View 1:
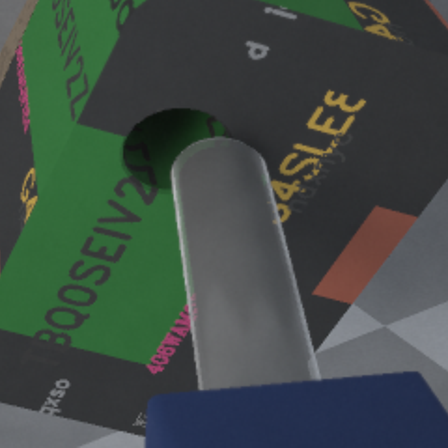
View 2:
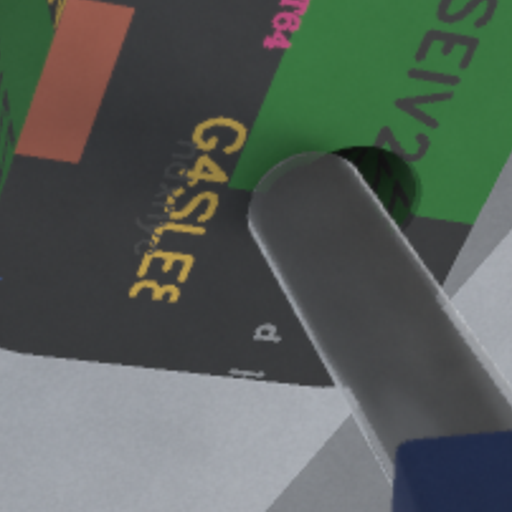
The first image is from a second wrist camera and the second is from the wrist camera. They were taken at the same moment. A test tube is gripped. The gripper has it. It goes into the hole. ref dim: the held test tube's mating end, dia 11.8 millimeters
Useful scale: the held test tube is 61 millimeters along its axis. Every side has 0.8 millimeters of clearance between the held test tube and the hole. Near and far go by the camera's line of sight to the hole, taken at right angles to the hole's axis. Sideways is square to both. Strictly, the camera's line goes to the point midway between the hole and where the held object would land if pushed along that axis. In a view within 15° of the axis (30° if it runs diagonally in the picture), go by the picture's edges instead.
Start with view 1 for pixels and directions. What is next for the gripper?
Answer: Tilt the test tube's tail end 6.0° to the right, pivoting on its tip. Shift the test tube 4.2 mm to the left and 3.9 mm nearer to the camera. Then slide it straight in.
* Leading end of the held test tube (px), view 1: [217, 169]
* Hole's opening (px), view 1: [176, 152]
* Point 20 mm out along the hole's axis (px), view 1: [213, 273]
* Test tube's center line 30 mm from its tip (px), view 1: [257, 375]
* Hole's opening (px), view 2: [351, 204]
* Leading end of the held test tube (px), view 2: [301, 197]
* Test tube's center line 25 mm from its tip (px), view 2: [426, 395]
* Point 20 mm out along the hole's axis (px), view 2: [430, 363]
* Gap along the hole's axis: 0.7 mm
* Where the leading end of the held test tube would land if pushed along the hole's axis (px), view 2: [299, 193]
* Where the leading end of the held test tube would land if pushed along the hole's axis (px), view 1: [216, 165]
